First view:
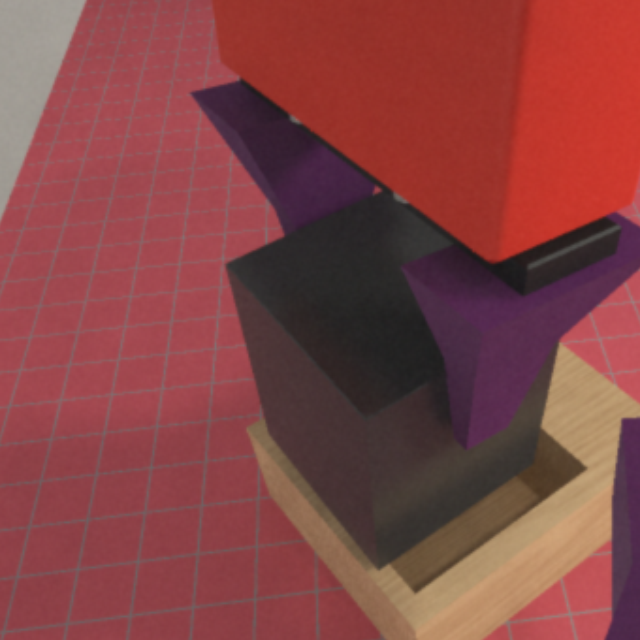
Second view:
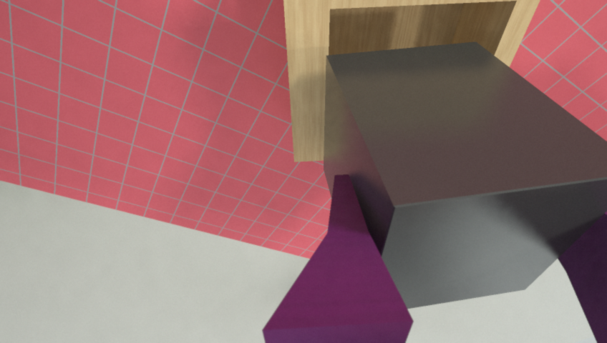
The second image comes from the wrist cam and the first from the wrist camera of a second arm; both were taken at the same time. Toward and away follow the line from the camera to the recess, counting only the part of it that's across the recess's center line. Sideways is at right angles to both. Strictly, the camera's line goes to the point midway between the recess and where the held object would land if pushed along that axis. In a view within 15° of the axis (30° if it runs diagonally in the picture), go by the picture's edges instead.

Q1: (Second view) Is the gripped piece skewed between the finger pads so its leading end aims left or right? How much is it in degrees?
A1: 6 degrees left
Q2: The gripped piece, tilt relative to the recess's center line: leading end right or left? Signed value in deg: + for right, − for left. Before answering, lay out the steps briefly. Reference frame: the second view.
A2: Leading end at [389, 113]
50 mm back along its center line: [449, 213]
If it were straight, that would be at [432, 215]
The difference has a component of 16.5 px right
At about 3.77 px/mm, that's 16.5 / 3.77 = 4.4 mm
Its rear end leans asin(4.4 / 50) = 5° that way, so its leading end points left
So: -5
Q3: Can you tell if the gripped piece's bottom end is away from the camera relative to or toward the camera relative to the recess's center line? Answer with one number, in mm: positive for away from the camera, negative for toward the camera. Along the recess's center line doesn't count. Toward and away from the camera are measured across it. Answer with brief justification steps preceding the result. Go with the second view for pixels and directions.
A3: The second view: leading end at [389, 113], recess at [404, 88]
The first view: leading end at [400, 450], recess at [436, 457]
Let g be the gap along the axis, d the offset away from the second view's camera, and s the offset to the right in the second view
s ≈ -8.9 mm
In the second view it looks 5.4 mm out along the axis: 0.59 g + 0.81 d + 0.05 s = 5.4
In the first view it looks 2.9 mm out along the axis: 0.61 g - 0.72 d - 0.34 s = 2.9
Solving: g = 4.5 mm, d = 4.0 mm
So: +4.0
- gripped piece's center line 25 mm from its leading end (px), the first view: [398, 394]
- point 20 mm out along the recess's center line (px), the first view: [432, 411]
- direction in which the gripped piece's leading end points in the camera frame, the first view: [-0.04, 0.59, 0.81]
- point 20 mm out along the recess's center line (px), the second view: [421, 119]
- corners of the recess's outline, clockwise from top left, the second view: [329, 9], [516, 0], [457, 144], [325, 151]
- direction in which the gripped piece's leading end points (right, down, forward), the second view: [-0.14, -0.69, 0.71]
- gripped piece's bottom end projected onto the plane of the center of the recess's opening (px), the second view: [386, 106]
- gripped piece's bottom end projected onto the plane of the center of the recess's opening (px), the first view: [401, 459]
